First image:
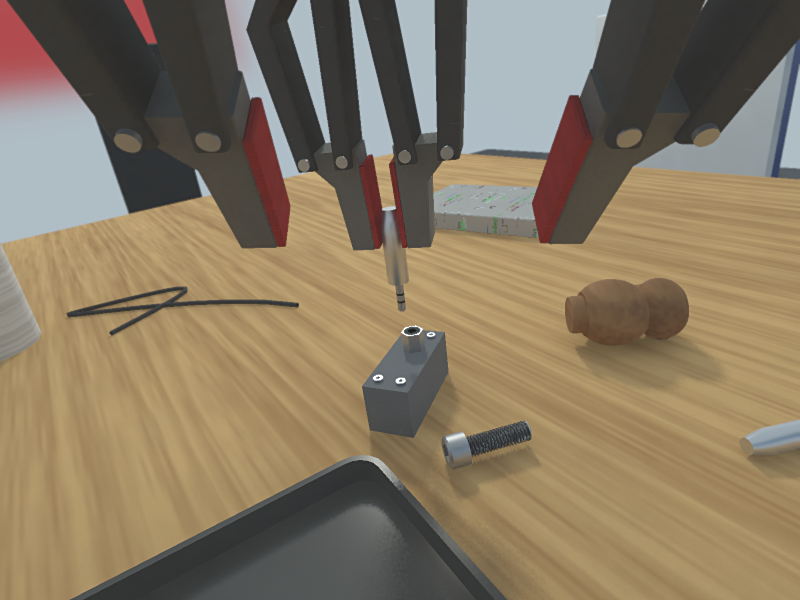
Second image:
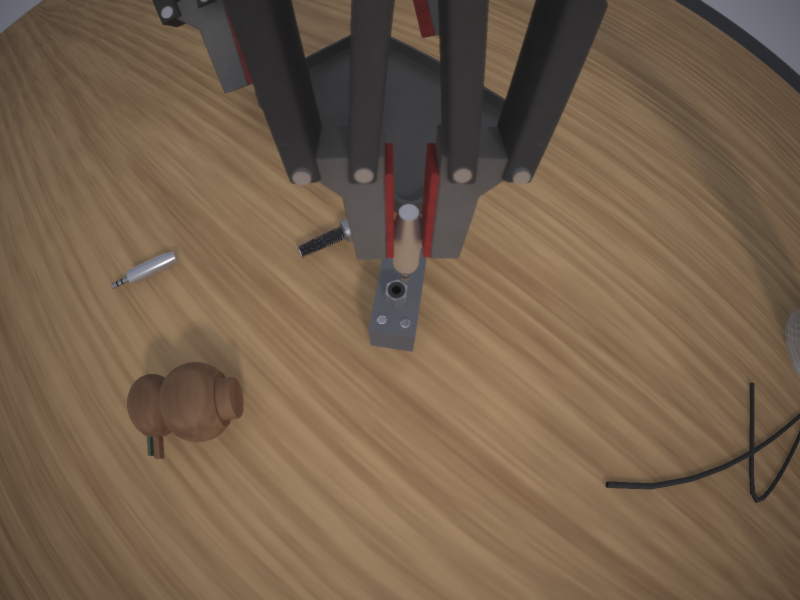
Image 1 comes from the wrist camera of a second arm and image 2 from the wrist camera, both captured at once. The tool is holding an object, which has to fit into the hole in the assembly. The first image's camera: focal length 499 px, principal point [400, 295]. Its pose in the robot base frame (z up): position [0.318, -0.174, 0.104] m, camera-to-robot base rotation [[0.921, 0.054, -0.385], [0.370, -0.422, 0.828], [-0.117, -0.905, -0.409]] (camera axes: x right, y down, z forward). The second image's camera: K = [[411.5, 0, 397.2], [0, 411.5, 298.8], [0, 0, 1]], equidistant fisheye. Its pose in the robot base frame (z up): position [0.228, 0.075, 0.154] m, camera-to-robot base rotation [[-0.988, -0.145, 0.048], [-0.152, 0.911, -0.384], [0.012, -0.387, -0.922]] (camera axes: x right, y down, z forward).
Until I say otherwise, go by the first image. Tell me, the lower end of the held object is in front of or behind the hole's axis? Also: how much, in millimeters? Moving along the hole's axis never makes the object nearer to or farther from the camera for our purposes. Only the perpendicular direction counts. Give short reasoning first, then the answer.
The first image: bottom at [402, 310], hole at [412, 330]
The second image: bottom at [404, 278], hole at [396, 290]
Let g be the gap along the axis, d the offset away from the first image's camera, and s the offset to the right in the first image
s ≈ -3.1 mm
In the first image it looks 9.4 mm out along the axis: 0.88 g + 0.47 d = 9.4
In the second image it looks 4.4 mm out along the axis: 0.41 g - 0.87 d - 0.26 s = 4.4
Solving: g = 10.3 mm, d = 0.7 mm
Answer: 0.7 mm behind
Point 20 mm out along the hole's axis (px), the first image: [407, 290]
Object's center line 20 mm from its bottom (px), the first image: [396, 268]
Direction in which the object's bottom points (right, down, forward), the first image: [0.12, 0.90, 0.41]
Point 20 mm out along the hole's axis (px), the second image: [396, 268]
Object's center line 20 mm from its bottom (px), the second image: [406, 254]
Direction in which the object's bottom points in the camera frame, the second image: [-0.01, 0.39, 0.92]
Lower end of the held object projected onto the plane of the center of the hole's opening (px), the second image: [404, 289]
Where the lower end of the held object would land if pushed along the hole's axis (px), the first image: [405, 330]
